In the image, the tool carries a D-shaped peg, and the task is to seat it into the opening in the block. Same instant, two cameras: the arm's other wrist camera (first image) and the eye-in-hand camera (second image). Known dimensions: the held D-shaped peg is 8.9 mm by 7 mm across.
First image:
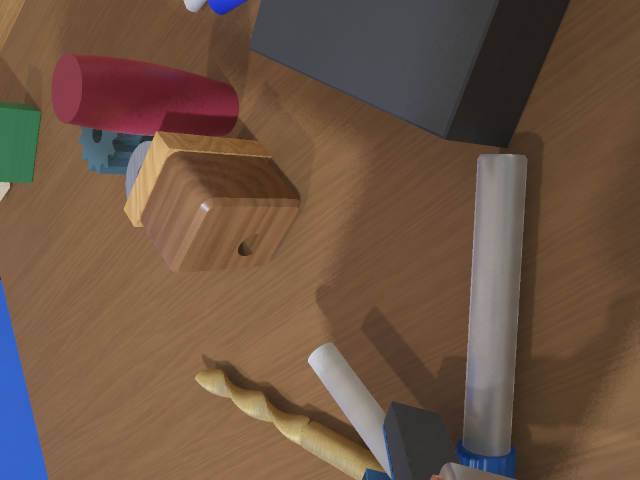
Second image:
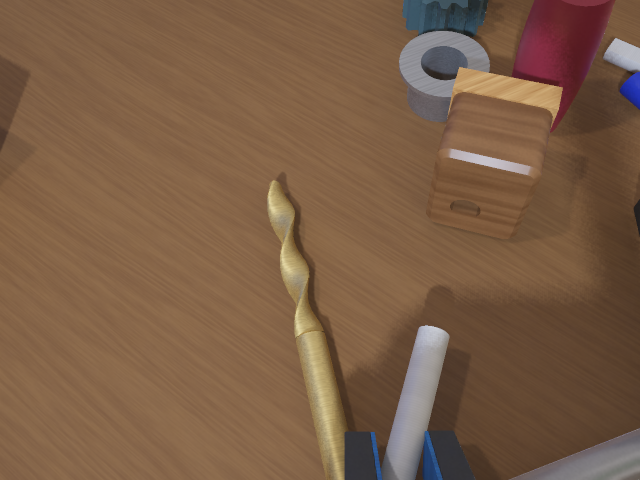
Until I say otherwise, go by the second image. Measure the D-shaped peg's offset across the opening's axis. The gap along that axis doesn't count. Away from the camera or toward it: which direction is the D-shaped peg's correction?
Away from the camera.
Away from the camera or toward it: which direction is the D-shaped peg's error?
Toward the camera.
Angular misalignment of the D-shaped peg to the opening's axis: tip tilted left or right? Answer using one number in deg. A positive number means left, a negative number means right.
0
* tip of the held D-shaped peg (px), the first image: (321, 353)
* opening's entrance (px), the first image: (251, 245)
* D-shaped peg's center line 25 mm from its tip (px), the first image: (372, 424)
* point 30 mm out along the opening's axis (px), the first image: (300, 312)
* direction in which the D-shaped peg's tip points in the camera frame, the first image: [-0.54, -0.67, 0.51]
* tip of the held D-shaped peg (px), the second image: (433, 333)
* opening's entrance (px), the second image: (465, 208)
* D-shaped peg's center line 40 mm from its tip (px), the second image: (398, 473)
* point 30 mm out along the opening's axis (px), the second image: (444, 290)
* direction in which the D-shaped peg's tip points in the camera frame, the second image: [0.31, -0.83, 0.46]
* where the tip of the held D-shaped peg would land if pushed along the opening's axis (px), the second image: (467, 202)
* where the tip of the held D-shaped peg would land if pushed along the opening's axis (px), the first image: (242, 245)
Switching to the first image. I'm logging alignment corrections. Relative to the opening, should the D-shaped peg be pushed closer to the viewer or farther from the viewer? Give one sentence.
It should be pushed farther from the viewer.
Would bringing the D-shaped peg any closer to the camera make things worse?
Yes
